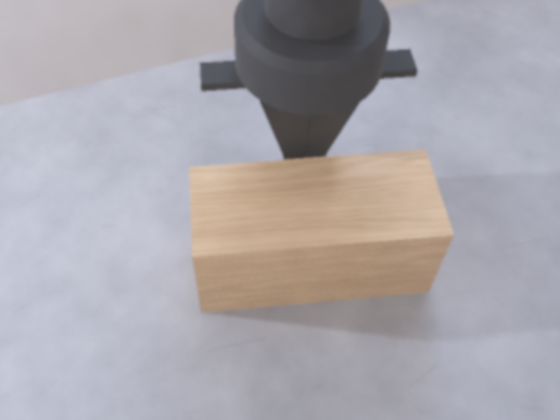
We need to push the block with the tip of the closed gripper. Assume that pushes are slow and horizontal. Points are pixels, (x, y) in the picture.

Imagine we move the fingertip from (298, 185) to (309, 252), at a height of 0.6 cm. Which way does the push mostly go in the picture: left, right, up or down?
down

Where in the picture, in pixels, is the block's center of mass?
(312, 231)

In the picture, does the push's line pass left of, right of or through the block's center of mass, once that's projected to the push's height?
Through it

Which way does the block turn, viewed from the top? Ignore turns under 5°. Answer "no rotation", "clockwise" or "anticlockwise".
no rotation
